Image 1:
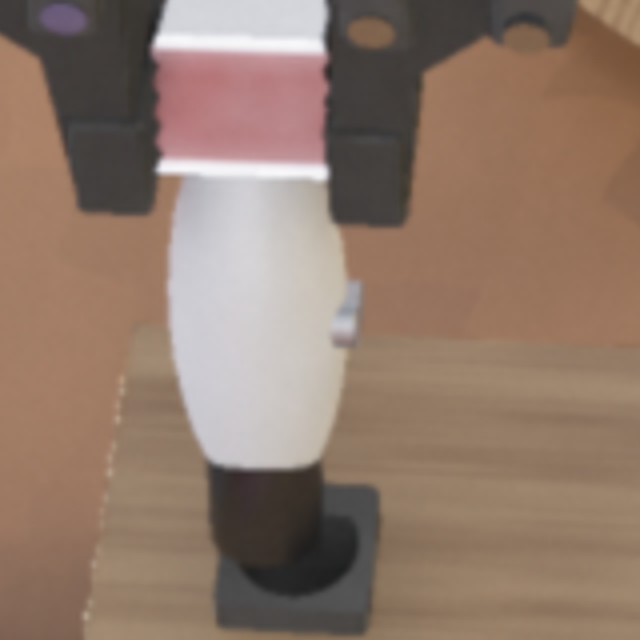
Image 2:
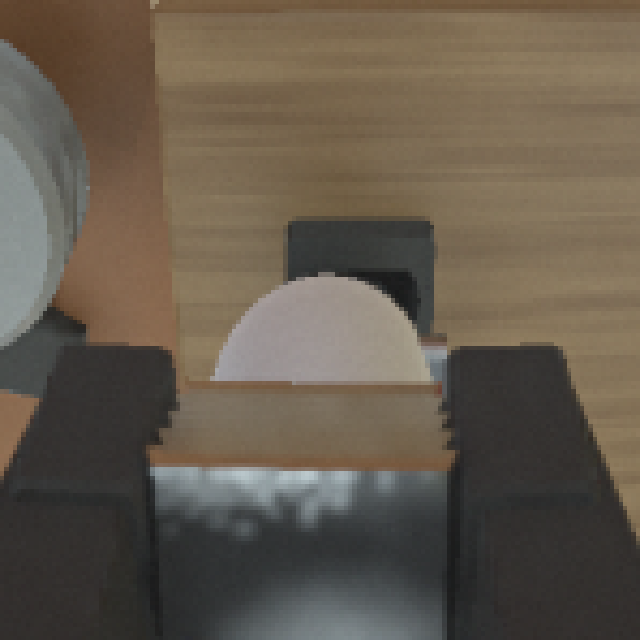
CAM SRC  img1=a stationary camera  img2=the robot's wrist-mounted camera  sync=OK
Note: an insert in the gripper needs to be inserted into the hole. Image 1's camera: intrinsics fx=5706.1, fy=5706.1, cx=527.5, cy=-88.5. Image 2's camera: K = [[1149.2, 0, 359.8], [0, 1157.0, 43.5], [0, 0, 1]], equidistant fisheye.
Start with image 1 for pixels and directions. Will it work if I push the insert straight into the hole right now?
Not yet. Swing the insert's tail end 3° to the left and 20° nearer to the camera, pivoting on its tip. Shift the insert 3.0 mm to the right and 0.7 mm nearer to the camera. Then slide it straight in.

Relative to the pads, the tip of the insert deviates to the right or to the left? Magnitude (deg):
1° right
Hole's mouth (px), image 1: [296, 544]
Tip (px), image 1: [267, 535]
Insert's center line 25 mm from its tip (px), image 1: [259, 339]
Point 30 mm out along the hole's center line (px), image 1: [281, 378]
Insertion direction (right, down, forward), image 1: [0.02, 0.65, 0.76]
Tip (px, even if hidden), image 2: [332, 308]
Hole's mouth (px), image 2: [360, 302]
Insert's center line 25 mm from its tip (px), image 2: [324, 370]
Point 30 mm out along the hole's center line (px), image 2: [363, 480]
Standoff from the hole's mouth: 1.4 mm
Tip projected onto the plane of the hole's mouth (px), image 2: [332, 301]
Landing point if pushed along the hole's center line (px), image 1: [268, 542]
